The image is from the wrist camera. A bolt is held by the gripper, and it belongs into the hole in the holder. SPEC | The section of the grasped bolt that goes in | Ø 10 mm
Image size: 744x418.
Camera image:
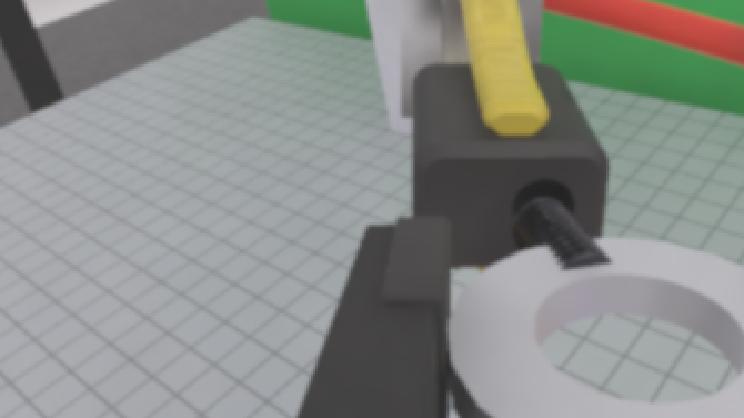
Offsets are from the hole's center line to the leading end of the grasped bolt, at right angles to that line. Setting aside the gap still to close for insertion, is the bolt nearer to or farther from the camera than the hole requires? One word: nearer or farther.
nearer

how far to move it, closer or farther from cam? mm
farther, 4 mm

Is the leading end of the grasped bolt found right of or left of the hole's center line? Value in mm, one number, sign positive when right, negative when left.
-1

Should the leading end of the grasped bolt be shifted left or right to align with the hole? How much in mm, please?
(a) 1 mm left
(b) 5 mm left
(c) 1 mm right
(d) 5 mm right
c

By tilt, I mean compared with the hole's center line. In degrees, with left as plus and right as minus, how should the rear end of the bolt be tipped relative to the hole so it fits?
+11°

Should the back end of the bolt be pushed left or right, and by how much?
Left, 11°

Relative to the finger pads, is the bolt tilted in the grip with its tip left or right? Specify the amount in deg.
15 degrees left
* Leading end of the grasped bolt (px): (540, 224)
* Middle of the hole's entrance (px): (543, 207)
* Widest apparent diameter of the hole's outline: 64 px
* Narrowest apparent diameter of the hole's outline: 55 px
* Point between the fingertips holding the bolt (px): (620, 294)
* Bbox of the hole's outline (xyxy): [512, 179, 574, 235]
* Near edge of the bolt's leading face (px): (532, 199)
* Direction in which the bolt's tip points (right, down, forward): [-0.27, -0.27, 0.93]
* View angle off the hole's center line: 31 degrees
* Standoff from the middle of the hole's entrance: 12 mm
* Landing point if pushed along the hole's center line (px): (529, 190)
